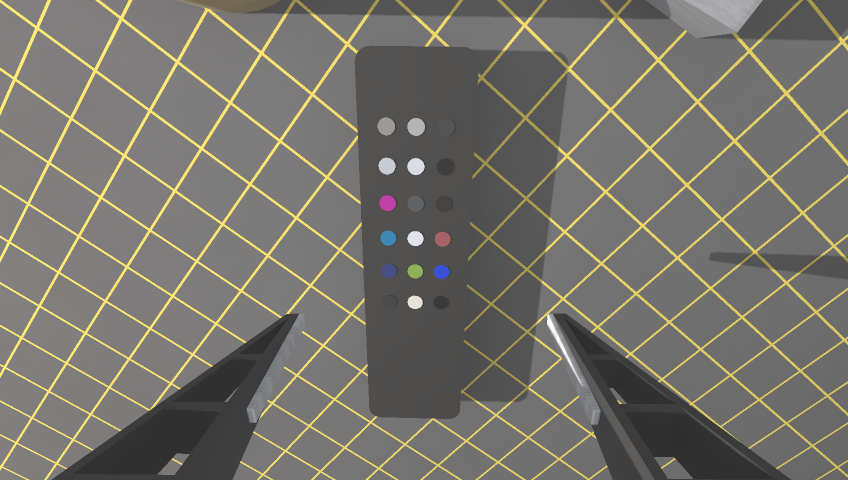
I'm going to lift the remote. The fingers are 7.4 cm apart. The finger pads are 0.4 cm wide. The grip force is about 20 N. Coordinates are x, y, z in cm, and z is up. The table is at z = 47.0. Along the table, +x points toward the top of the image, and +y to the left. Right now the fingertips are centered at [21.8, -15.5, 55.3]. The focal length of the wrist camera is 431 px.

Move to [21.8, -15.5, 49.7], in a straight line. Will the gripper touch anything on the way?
No.

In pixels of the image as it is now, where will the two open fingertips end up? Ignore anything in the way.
[340, 250] and [515, 249]
